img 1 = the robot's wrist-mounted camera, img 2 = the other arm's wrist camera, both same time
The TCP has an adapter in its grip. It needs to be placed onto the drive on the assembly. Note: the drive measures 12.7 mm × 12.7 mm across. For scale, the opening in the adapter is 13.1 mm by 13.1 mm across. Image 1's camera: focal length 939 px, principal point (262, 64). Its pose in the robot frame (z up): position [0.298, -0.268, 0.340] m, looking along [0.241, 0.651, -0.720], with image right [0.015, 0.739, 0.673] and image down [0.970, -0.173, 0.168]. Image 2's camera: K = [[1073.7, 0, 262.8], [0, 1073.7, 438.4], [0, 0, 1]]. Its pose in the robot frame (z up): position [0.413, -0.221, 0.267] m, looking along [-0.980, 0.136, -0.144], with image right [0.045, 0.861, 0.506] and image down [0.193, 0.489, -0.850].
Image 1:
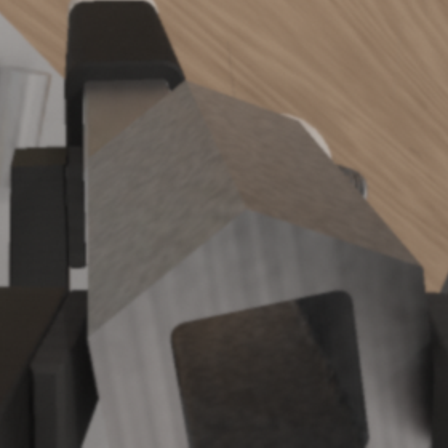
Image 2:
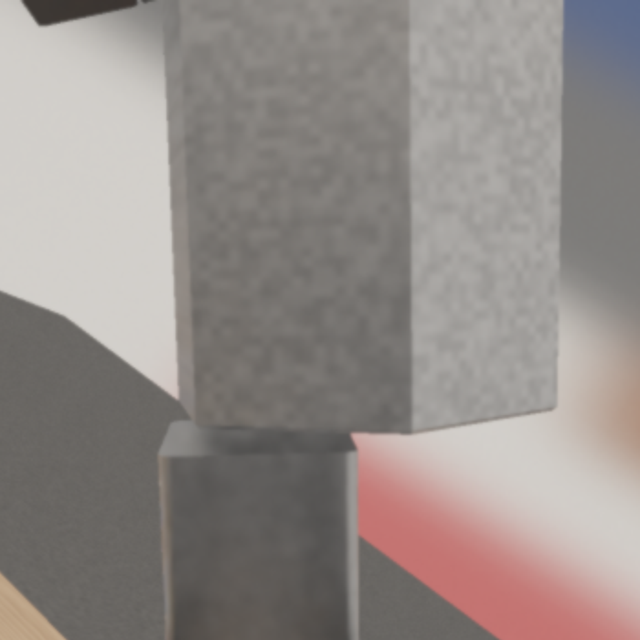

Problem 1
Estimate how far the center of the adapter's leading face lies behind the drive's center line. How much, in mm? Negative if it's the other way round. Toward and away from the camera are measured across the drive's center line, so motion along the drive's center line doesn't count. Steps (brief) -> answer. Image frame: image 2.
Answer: Image 2: leading end at (355, 407), drive at (257, 435)
Image 1: leading end at (203, 196), drive at (141, 215)
Let g be the gap along the axis, d the offset away from image 2's camera, and s the offset to the right in image 2
s ≈ 6.8 mm
In image 2 it looks 1.8 mm out along the axis: 0.98 g + 0.19 d - 0.01 s = 1.8
In image 1 it looks -0.8 mm out along the axis: 0.39 g - 0.91 d + 0.17 s = -0.8
Solving: g = 1.4 mm, d = 2.7 mm
Answer: 2.7
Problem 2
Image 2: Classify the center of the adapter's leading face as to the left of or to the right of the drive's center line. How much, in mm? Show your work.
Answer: Leading end at (355, 407), drive at (257, 435)
Gap along the axis ≈ 1.4 mm
Pushed straight on, it lands at (355, 426)
Its miss has a component of 98.0 px to the right
Scale that way ≈ 14.37 px/mm
Offset = 98.0 / 14.37 = 6.8 mm
Answer: 6.8 mm right
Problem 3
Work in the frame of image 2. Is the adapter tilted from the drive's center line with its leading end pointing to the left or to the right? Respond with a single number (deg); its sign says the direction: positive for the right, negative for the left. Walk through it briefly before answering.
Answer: Leading end at (355, 407)
20 mm back along its center line: (351, 113)
If it were straight, that would be at (354, 112)
The difference has a component of 2.7 px to the left
At about 14.9 px/mm, that's 2.7 / 14.9 = 0.2 mm
Its back end leans asin(0.2 / 20) = 1° that way, so its leading end points to the right
Answer: 1
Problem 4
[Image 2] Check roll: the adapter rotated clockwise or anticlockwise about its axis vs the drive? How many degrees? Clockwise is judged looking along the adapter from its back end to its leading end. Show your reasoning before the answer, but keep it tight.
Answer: Across its leading end, its midline runs from (186, 415) to (516, 399)
Matched to the drive, that would run from (186, 412) to (524, 402)
So it's rolled about 8° anticlockwise
Answer: 8 degrees anticlockwise
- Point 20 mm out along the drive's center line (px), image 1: (155, 297)
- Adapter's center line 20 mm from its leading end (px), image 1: (229, 267)
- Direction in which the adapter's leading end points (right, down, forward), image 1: [-0.18, -0.20, 0.96]
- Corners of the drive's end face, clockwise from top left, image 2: (171, 420), (342, 416), (359, 452), (156, 456)
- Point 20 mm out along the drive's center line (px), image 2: (250, 132)
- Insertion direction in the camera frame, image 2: [0.02, 0.98, 0.19]
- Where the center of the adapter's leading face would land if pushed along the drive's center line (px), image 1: (202, 191)
